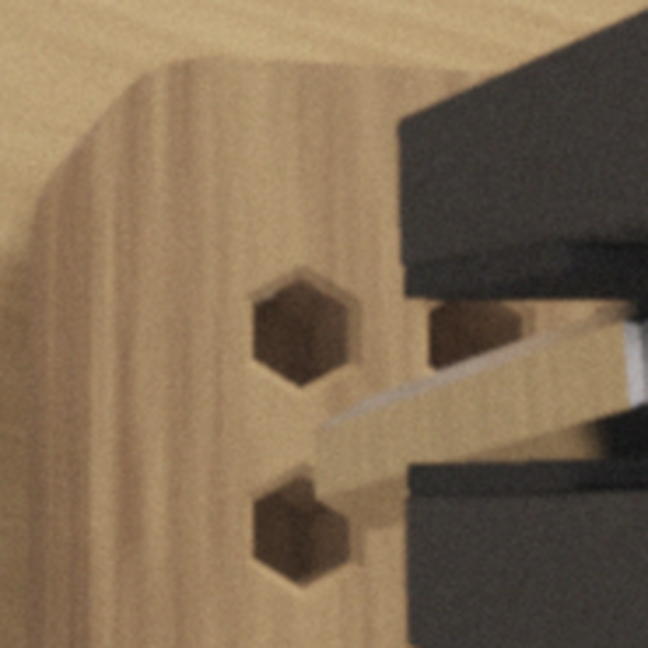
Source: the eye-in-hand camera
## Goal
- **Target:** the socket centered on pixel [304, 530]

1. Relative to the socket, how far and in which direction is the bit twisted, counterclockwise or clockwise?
It's twisted 3° counterclockwise.
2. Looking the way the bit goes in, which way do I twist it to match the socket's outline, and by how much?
Clockwise, 3°
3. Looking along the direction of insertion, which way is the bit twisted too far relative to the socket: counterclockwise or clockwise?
counterclockwise
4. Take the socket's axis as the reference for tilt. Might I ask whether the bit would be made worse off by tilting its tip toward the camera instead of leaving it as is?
Yes
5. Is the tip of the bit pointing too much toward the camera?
Yes
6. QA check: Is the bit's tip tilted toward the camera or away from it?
The tip is tilted 5° toward the camera.
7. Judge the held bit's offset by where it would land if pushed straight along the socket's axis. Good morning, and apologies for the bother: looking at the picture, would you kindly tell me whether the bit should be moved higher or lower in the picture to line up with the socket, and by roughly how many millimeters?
Lower, by 3 mm
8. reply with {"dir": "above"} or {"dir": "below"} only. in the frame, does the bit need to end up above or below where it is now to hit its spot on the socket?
{"dir": "below"}
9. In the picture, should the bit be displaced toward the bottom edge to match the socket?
Yes
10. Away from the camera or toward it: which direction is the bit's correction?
Away from the camera.
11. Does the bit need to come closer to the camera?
No.
